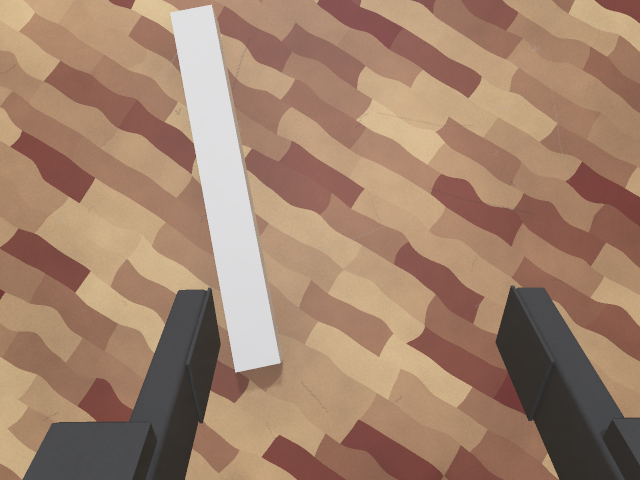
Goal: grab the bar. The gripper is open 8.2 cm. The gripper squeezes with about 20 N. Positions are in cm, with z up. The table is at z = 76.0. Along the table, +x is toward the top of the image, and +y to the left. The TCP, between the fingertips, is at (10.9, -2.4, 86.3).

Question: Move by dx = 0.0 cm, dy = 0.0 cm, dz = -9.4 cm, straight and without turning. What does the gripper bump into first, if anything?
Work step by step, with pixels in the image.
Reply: Path of the gripper's tip: (359, 315) to (343, 307)
Height above the table: 10.3 cm to 1.0 cm
After 8.0 cm, a finger hits the bar at (255, 326).
Answer: The bar
